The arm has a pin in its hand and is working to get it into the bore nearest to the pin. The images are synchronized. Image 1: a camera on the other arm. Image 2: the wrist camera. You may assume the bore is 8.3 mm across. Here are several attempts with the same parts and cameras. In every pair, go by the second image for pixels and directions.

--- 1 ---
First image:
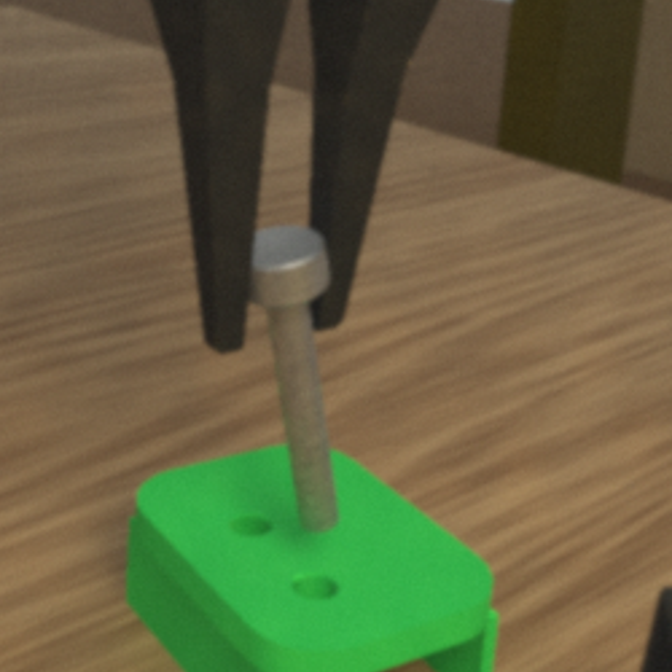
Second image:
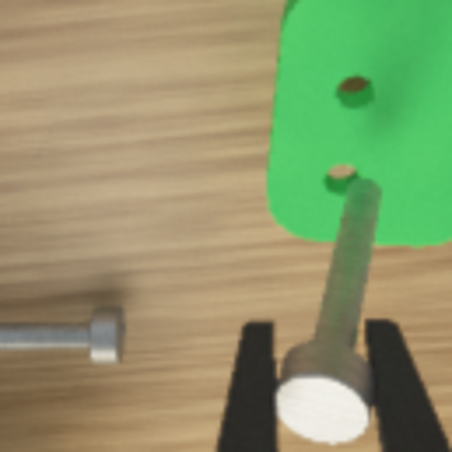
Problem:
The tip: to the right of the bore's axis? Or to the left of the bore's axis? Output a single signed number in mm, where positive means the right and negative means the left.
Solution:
4
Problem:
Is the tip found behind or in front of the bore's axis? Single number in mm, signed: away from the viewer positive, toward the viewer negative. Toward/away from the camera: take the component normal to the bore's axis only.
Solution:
-4
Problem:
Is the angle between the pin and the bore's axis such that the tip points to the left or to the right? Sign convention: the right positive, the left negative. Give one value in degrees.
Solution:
14
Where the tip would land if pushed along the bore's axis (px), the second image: (359, 163)
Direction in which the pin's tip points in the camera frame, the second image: [0.24, -0.47, 0.85]
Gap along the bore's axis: 10 mm

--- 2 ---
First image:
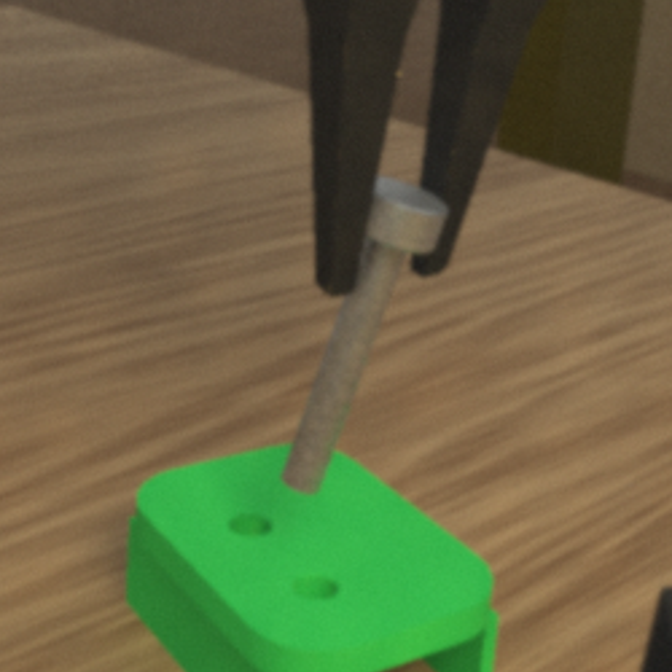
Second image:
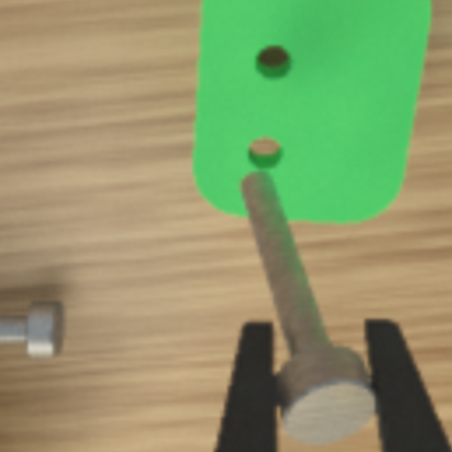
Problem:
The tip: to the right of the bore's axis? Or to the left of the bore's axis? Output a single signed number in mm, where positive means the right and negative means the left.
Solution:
-2
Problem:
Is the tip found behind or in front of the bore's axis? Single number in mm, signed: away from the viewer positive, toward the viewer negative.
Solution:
-4
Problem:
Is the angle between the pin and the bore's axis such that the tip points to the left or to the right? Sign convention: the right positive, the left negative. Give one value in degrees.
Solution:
-11
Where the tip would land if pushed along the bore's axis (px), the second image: (255, 139)
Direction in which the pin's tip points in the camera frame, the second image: [-0.20, -0.52, 0.83]
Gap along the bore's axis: 20 mm
